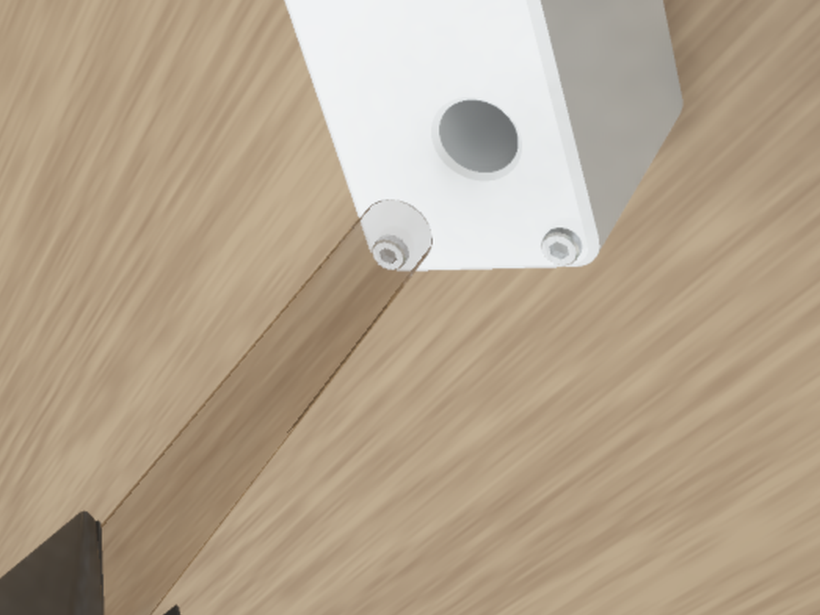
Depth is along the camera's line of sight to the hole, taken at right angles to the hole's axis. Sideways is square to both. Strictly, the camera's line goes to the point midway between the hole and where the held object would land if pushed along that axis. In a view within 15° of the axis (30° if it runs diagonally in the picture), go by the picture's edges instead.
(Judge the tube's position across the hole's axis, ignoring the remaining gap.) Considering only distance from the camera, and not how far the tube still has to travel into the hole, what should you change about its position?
Move it closer to the camera
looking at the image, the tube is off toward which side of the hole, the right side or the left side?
the left side
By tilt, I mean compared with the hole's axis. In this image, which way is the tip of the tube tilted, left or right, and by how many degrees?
Right, 2 degrees
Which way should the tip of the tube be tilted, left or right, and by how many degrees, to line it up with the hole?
Left, 2 degrees
